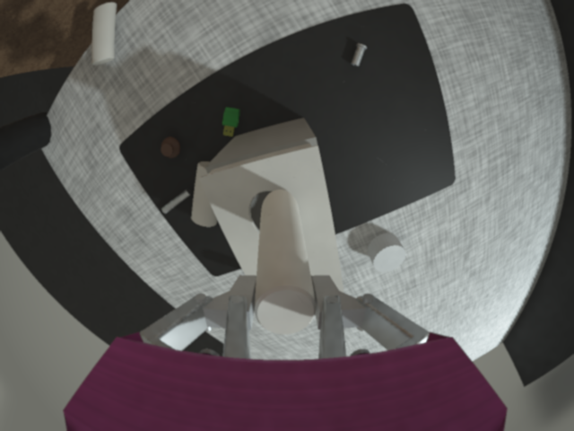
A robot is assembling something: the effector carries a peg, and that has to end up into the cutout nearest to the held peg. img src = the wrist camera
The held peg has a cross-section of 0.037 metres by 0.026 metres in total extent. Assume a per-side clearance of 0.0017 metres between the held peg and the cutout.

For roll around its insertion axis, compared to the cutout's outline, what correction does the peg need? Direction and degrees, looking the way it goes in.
Counterclockwise 15°

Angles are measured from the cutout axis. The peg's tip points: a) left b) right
a

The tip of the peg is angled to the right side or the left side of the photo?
It is angled to the left side.

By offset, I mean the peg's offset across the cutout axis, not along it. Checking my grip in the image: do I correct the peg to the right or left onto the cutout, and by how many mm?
Left, 6 mm

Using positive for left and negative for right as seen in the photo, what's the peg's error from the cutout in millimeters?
-6 mm

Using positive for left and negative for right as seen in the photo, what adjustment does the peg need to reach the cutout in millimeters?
+6 mm

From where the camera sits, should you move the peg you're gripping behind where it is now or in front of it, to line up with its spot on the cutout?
Behind

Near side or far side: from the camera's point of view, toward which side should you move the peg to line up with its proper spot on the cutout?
Far side
